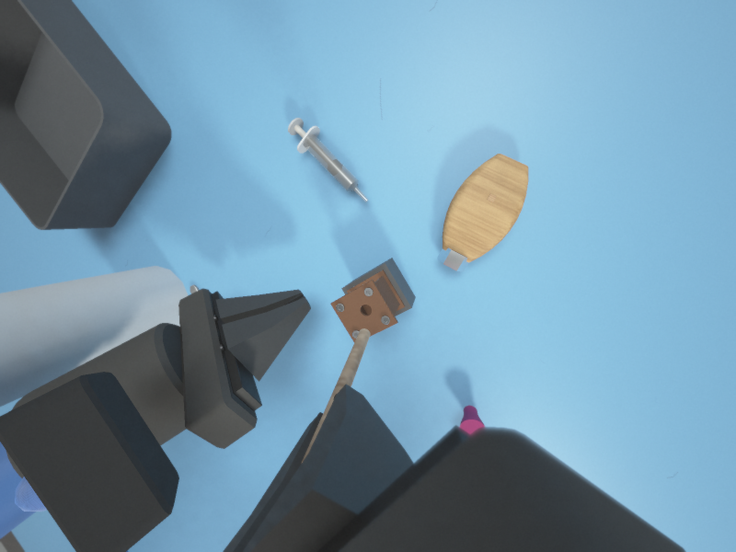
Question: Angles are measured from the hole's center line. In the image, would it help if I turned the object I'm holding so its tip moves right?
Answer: Yes
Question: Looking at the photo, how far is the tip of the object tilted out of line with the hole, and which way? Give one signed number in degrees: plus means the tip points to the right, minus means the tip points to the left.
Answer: -2°
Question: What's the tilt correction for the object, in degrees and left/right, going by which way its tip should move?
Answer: 2° right
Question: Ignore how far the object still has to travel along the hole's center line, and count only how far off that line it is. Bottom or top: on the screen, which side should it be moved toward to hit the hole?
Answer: top
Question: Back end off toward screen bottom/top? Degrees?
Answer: Toward screen bottom, 10°
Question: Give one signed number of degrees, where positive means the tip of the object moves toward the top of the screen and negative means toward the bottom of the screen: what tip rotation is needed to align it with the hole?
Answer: -10
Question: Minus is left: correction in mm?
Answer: -6.2 mm
